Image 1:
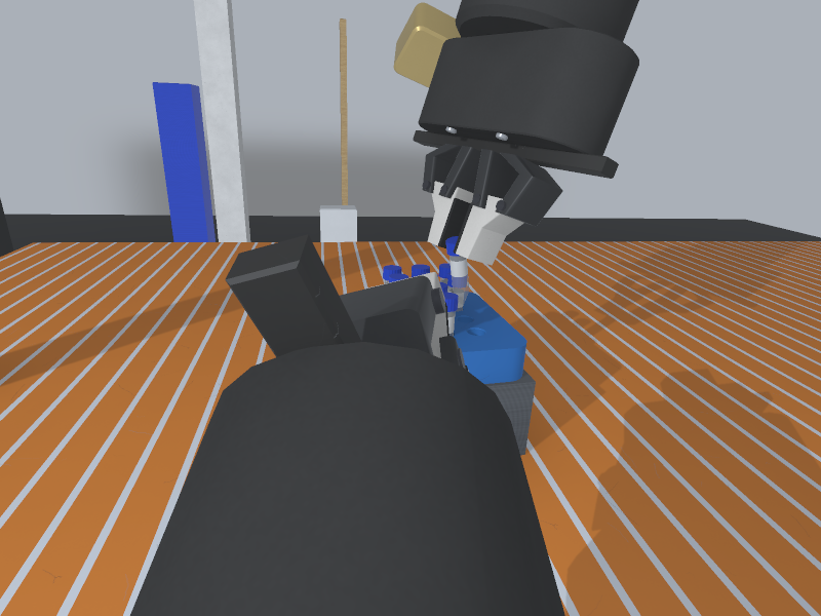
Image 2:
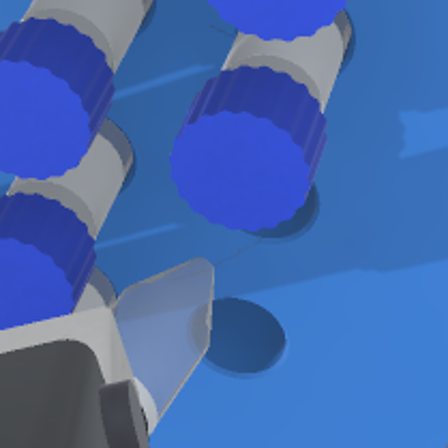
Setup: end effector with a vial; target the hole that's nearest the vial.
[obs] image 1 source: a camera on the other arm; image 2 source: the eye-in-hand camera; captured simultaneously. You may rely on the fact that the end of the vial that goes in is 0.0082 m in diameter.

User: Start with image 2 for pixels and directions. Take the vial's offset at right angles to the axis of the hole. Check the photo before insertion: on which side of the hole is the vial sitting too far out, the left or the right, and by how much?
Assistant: The left, 2.6 mm
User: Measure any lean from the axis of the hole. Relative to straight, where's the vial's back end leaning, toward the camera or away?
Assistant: It's leaning away from the camera.
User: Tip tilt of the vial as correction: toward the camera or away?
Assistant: As correction, the tip should be tilted 7° away from the camera.
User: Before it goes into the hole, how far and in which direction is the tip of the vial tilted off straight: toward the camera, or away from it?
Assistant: 7° toward the camera
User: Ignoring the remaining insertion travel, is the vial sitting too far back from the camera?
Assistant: Yes.
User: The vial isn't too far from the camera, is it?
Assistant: Yes, it is.
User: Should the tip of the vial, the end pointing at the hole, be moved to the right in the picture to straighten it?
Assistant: No
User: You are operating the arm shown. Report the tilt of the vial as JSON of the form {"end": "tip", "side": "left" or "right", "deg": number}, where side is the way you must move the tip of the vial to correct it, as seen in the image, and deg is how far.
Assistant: {"end": "tip", "side": "left", "deg": 10}
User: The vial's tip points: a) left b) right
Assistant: b
